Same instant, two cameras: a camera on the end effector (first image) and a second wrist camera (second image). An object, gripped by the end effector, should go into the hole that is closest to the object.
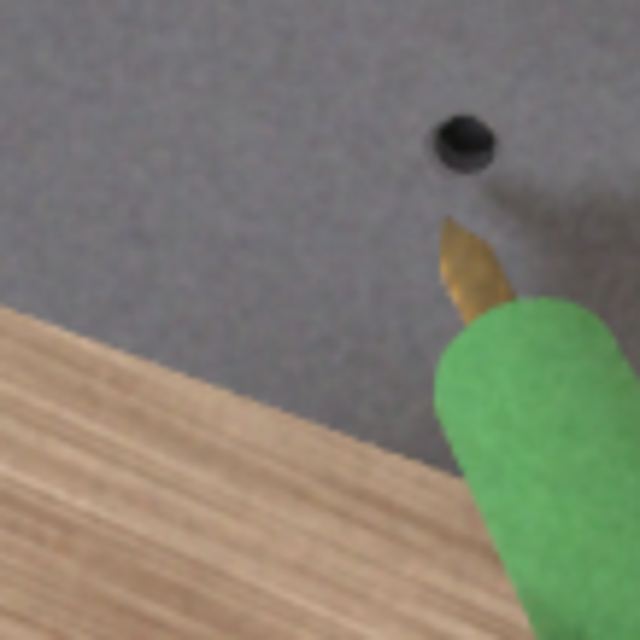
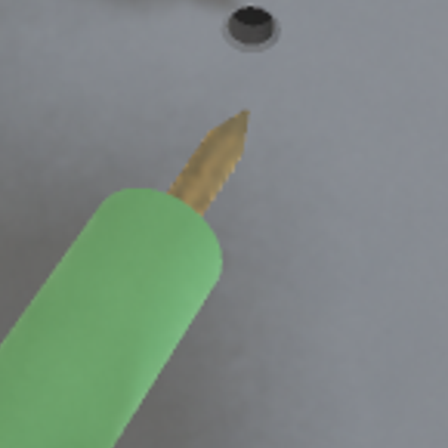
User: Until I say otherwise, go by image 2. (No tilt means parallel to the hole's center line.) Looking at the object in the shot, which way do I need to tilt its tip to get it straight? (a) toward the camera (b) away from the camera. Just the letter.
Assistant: a

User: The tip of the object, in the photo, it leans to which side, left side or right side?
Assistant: right

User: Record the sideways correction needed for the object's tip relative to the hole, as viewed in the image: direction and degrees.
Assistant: Left, 19°
